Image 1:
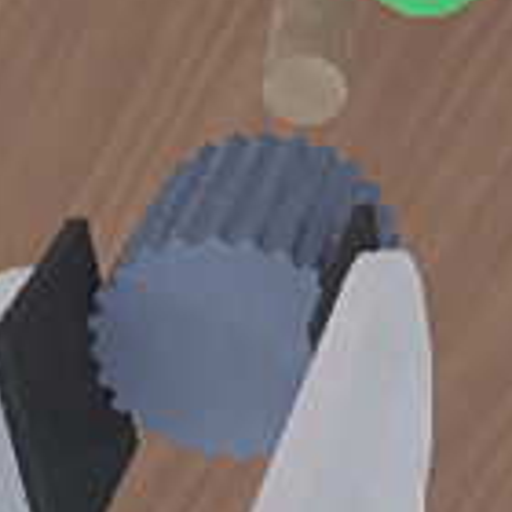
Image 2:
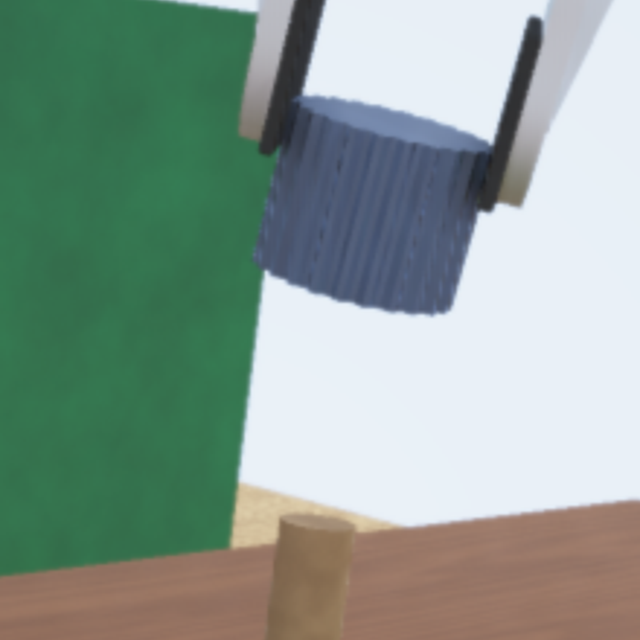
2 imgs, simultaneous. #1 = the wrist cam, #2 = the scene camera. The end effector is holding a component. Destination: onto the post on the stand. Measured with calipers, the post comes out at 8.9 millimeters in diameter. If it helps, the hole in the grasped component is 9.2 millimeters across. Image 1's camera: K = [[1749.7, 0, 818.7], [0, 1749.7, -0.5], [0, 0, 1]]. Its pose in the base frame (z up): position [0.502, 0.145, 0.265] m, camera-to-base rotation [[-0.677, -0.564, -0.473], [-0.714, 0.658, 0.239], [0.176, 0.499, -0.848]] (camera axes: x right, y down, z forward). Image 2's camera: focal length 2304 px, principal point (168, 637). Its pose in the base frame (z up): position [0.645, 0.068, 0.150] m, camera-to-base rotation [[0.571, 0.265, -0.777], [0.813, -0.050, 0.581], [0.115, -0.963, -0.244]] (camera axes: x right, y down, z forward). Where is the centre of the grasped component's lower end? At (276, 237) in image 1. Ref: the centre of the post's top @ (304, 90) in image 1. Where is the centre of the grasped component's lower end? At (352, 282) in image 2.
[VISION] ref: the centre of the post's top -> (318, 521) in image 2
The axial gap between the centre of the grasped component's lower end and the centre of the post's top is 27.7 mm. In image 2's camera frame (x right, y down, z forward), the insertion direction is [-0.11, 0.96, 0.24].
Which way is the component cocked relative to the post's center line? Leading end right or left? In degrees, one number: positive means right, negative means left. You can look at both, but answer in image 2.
-7
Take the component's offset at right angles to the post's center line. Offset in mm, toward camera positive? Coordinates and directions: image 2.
1.5 mm
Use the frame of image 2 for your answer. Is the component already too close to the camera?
Yes
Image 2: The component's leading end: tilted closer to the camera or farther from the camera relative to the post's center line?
farther
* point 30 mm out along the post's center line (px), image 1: (280, 265)
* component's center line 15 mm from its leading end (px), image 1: (235, 330)
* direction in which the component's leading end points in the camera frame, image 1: [-0.05, -0.41, 0.91]
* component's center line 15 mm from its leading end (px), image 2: (386, 151)
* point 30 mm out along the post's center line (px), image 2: (352, 260)
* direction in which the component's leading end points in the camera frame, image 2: [-0.23, 0.90, 0.36]
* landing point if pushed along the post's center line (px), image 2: (319, 524)
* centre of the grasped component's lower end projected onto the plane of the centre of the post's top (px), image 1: (299, 79)
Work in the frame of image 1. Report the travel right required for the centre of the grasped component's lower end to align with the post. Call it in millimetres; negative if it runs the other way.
0.7
